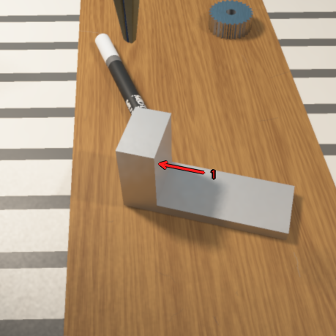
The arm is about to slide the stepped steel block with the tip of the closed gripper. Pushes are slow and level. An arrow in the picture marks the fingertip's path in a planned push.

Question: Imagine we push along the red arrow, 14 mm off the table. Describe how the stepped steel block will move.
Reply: It slides, and turns counterclockwise by about 15° (seen from above).

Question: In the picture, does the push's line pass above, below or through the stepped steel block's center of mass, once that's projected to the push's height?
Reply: Above it

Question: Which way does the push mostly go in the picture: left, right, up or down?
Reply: left

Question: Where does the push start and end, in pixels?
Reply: From (203, 172) to (160, 163)
